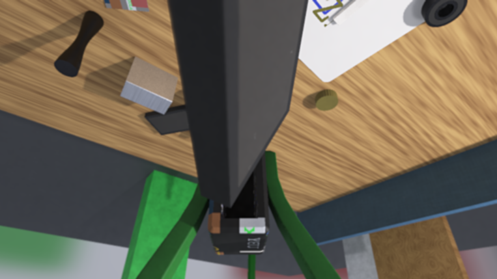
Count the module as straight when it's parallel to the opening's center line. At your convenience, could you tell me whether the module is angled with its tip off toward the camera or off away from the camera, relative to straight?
Toward

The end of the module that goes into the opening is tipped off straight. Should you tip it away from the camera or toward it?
away

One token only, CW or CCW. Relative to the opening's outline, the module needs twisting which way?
CCW

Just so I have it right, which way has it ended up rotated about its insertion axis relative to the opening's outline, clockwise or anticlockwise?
Clockwise

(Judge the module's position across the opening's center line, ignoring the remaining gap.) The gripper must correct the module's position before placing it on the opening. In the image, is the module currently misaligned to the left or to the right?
To the right

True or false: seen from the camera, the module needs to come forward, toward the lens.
False

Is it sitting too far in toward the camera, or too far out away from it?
Too far in toward the camera

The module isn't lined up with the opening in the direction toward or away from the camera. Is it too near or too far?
Too near
